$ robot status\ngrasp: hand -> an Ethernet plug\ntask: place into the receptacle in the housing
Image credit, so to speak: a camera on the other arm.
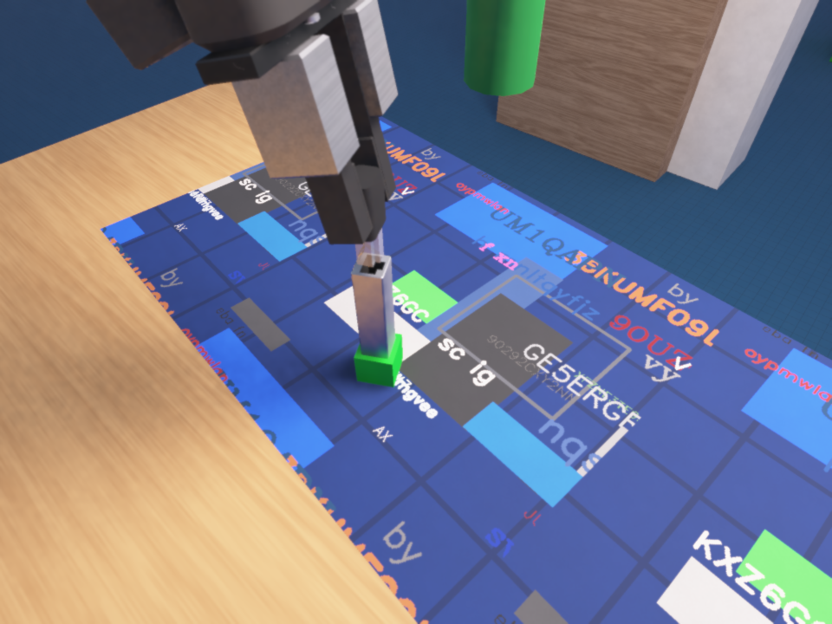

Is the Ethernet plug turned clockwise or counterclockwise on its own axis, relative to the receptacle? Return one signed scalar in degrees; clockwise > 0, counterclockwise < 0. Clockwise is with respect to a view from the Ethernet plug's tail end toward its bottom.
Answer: 3
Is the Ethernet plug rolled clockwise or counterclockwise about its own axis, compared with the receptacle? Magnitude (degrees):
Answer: clockwise, 3 deg
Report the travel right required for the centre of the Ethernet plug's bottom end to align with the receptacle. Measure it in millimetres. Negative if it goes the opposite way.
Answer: 0.4
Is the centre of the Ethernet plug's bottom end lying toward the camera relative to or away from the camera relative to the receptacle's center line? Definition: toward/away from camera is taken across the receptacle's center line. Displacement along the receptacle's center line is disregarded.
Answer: toward
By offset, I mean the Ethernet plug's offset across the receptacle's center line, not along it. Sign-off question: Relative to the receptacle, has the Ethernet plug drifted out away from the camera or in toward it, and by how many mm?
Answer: In toward the camera, 1.3 mm
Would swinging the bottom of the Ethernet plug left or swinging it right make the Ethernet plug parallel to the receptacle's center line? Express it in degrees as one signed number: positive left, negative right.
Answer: 0
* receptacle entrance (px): (371, 264)
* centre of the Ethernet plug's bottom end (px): (369, 257)
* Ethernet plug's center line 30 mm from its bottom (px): (363, 196)
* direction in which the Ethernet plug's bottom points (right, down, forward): [0.01, 0.70, 0.72]
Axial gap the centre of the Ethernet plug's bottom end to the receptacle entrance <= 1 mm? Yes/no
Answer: no
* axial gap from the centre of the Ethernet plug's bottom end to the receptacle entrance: 5.1 mm
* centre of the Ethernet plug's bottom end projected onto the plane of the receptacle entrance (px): (370, 266)
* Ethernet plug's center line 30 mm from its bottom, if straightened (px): (363, 196)
